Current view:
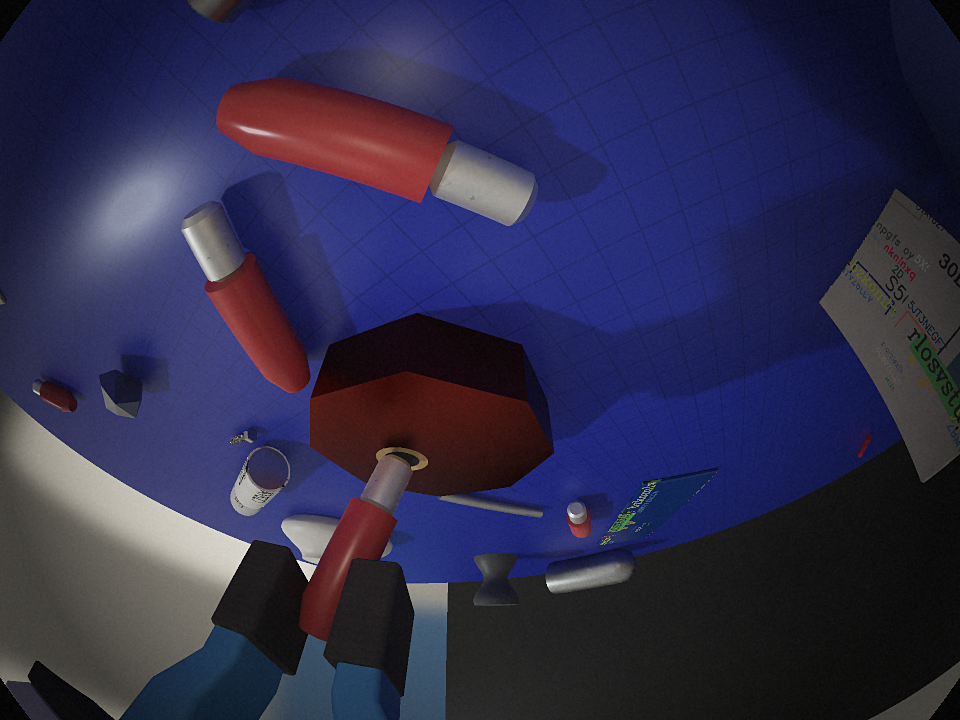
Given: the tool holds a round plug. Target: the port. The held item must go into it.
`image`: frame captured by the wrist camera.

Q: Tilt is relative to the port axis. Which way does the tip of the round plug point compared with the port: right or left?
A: Right
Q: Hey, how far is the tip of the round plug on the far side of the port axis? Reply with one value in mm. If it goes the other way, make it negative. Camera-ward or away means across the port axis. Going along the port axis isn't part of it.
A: -3.4
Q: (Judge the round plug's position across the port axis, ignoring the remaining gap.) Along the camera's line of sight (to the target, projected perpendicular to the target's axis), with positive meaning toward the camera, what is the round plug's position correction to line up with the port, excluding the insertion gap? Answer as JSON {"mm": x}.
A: {"mm": -3.4}
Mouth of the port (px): (401, 459)
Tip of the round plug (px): (398, 461)
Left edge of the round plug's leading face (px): (387, 456)
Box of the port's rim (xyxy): [384, 451, 419, 467]
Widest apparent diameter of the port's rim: 35 px
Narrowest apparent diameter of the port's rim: 15 px
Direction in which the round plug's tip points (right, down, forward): [0.31, -0.70, 0.64]
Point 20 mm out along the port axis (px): (393, 535)
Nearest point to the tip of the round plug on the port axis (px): (400, 467)
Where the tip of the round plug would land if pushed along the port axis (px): (399, 453)
